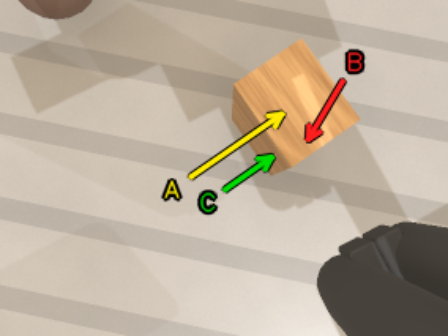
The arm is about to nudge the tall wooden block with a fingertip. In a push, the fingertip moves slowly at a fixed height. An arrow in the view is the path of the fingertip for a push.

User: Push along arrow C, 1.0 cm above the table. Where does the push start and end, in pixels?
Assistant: From (225, 189) to (271, 157)

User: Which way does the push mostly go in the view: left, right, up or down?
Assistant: right

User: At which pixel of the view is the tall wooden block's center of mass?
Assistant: (283, 119)

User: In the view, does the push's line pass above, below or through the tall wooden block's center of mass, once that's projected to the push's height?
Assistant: Below it

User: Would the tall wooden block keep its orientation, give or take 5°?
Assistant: No
